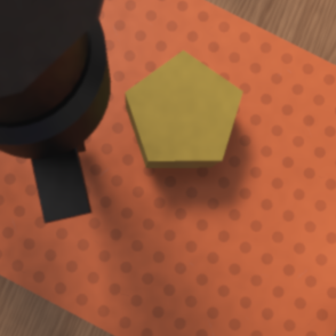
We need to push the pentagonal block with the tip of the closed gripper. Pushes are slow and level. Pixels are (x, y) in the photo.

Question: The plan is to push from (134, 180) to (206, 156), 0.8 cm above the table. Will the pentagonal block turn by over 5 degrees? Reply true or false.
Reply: true

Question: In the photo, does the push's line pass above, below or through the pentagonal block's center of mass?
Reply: Below it

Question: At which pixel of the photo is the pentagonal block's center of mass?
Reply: (180, 117)

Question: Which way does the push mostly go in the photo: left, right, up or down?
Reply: right
